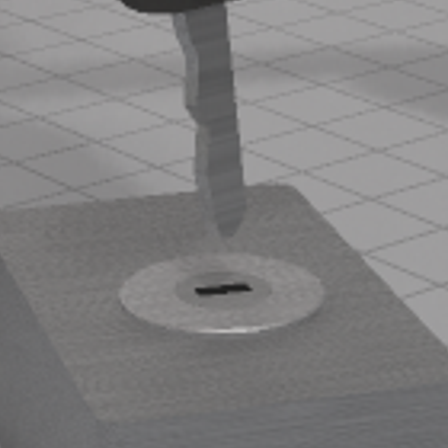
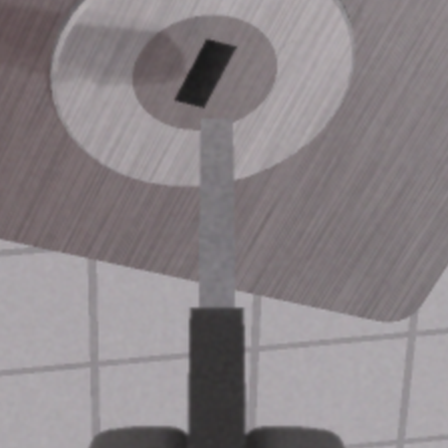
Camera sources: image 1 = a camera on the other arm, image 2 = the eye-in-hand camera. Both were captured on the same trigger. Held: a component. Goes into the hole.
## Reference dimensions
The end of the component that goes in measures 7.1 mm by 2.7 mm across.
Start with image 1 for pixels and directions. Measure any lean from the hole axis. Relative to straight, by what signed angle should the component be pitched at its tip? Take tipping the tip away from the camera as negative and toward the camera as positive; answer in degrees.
-6.3°
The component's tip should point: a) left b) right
a
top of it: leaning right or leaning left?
left
